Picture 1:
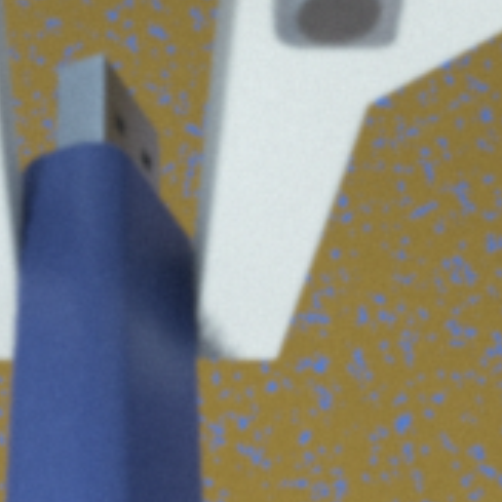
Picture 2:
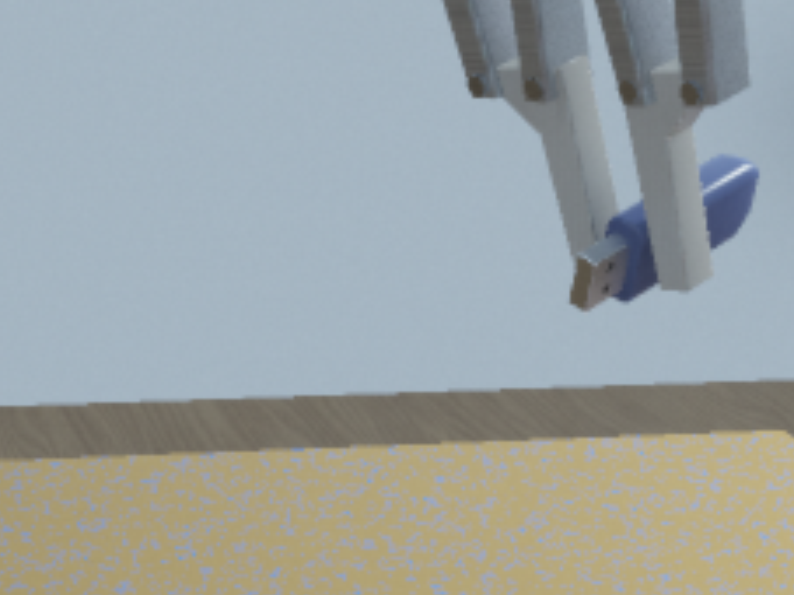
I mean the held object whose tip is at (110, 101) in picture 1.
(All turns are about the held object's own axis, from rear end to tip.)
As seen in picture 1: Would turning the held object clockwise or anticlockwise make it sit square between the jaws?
Clockwise
